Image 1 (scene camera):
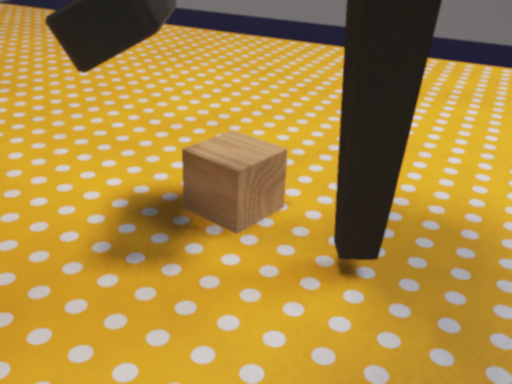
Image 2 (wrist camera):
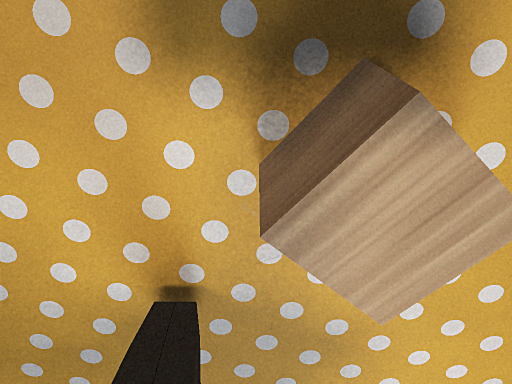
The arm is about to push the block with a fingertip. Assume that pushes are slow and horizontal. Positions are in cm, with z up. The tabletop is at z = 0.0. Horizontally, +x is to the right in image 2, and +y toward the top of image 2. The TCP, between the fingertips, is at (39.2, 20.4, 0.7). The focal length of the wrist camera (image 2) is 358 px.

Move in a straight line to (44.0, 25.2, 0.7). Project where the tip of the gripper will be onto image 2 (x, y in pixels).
(332, 194)

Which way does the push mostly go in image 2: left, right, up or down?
right

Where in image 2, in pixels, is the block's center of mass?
(372, 188)

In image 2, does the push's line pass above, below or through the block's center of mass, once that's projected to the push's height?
Through it

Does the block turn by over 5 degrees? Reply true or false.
false
